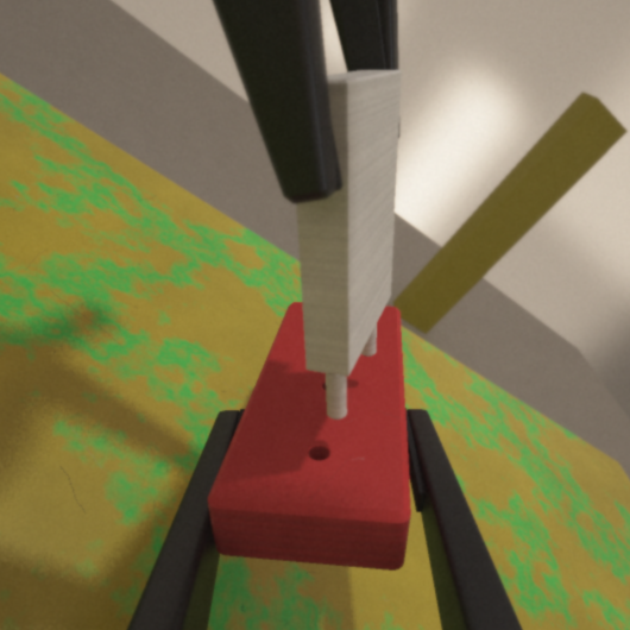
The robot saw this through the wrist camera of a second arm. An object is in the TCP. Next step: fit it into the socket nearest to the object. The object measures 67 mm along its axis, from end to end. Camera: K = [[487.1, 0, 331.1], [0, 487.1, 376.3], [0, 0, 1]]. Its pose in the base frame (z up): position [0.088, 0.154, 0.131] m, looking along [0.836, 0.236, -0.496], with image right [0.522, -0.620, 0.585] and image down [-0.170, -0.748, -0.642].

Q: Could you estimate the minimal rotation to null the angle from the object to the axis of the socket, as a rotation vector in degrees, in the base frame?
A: [1, 2, -1]
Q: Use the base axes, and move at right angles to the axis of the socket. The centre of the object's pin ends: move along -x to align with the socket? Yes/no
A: Yes
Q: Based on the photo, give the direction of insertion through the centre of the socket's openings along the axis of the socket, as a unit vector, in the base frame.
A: [0.30, -0.50, -0.81]
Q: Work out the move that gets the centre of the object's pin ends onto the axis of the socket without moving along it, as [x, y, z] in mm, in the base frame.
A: [-5.5, 3.2, -4.0]
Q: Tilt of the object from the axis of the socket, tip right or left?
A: Right
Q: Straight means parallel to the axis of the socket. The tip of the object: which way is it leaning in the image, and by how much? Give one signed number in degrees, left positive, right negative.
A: -2°
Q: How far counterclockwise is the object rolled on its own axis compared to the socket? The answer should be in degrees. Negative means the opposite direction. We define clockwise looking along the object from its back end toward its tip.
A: -12
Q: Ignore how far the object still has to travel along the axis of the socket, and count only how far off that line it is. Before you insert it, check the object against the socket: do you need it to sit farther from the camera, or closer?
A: Closer
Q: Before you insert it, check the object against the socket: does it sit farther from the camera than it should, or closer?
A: Farther
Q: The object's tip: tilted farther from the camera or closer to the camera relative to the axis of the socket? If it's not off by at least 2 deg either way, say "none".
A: none
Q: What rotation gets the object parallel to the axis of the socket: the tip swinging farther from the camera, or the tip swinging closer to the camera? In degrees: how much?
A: 1 deg closer
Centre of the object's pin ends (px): (353, 381)
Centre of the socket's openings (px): (325, 415)
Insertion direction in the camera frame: [-0.01, 0.85, 0.53]
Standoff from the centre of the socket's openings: 9 mm
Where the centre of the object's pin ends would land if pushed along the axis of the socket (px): (352, 411)
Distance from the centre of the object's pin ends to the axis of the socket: 8 mm
